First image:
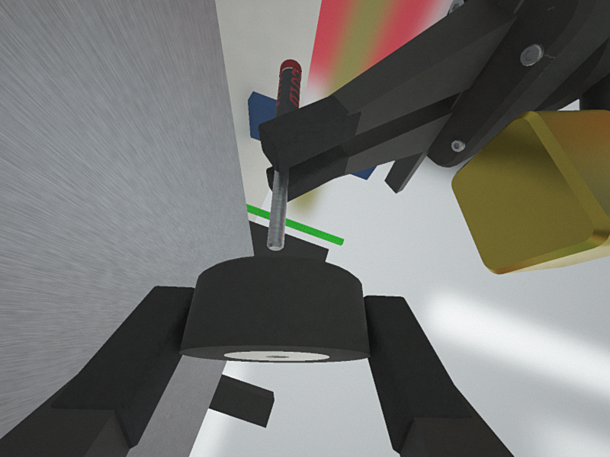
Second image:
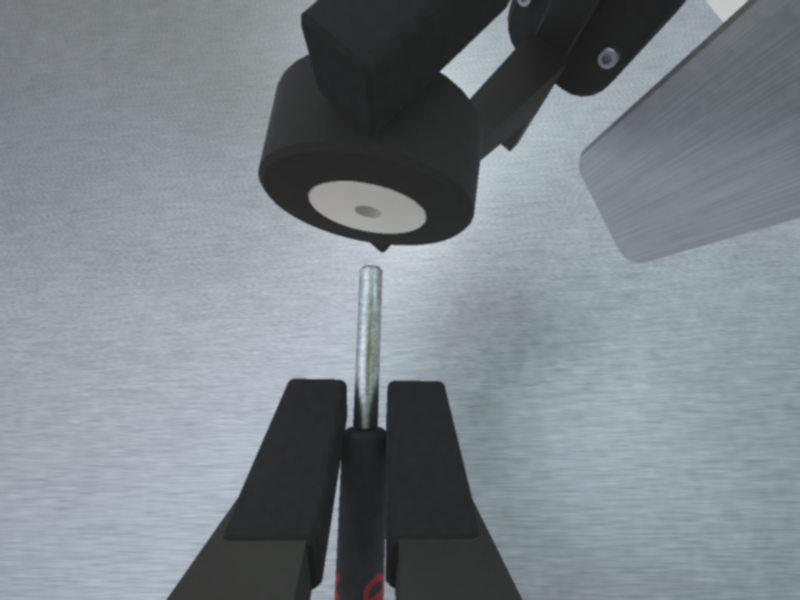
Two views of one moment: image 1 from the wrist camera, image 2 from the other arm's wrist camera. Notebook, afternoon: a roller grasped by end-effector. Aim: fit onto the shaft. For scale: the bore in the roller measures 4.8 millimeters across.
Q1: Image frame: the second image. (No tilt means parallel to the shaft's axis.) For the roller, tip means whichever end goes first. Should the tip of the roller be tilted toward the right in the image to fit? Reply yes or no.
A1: yes
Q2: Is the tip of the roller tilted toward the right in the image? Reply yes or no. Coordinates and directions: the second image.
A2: no
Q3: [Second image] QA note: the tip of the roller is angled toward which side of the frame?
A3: Left
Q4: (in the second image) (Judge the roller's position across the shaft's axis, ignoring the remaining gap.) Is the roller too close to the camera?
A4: Yes.
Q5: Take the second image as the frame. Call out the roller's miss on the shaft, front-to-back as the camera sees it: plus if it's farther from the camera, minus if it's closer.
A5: -2 mm
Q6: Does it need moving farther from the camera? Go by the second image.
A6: Yes.
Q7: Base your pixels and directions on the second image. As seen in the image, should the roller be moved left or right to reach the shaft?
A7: Right
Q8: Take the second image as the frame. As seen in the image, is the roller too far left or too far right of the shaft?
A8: Too far left
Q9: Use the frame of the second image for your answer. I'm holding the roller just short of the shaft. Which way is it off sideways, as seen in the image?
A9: Left.
